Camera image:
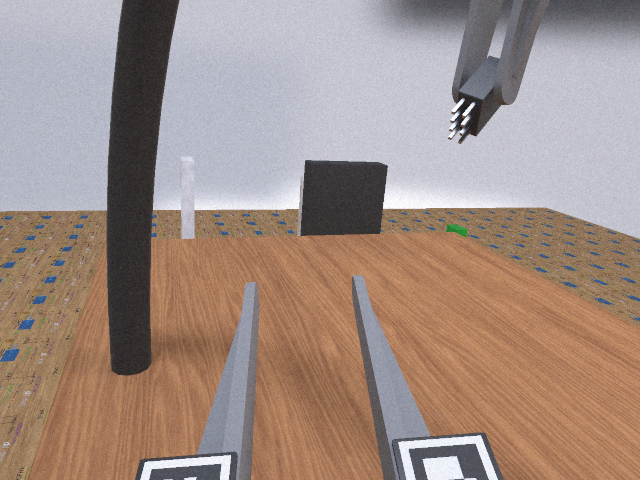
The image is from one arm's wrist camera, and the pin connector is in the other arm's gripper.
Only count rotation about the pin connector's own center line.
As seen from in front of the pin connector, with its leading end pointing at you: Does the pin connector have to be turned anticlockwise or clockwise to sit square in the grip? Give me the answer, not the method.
Anticlockwise
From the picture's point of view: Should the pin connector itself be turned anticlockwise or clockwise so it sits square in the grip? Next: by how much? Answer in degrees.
24° anticlockwise
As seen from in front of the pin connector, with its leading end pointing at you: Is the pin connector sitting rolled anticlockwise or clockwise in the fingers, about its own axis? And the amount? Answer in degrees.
24° clockwise
